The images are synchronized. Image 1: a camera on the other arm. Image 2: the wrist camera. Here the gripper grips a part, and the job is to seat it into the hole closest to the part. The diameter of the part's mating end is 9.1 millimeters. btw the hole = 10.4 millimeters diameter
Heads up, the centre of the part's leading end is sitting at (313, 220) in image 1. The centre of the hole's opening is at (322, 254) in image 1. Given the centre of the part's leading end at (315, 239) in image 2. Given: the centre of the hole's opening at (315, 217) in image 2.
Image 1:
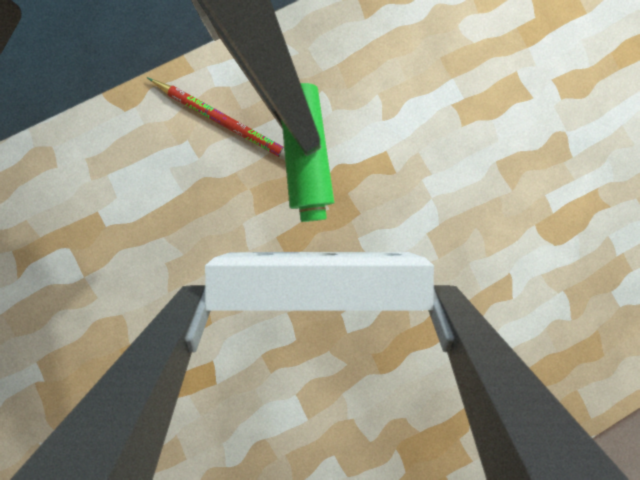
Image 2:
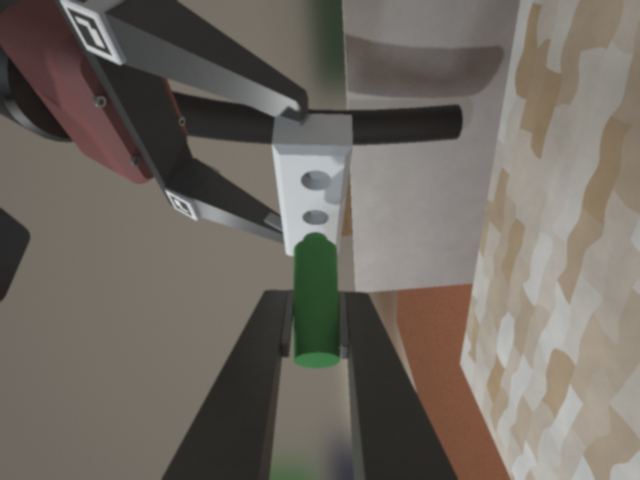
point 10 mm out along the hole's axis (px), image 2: (314, 240)
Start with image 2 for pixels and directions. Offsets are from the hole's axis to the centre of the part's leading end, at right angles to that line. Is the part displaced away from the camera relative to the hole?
No
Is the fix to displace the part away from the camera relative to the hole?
Yes
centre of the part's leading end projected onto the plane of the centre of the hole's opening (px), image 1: (313, 254)
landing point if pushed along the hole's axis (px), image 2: (315, 213)
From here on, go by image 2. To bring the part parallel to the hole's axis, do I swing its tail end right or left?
left
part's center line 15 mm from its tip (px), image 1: (308, 176)
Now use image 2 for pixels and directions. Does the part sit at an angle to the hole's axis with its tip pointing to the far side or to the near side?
far side
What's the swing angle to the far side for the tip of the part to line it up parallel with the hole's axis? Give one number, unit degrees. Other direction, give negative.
-6.6
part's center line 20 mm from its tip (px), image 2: (315, 287)
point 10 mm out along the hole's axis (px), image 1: (322, 225)
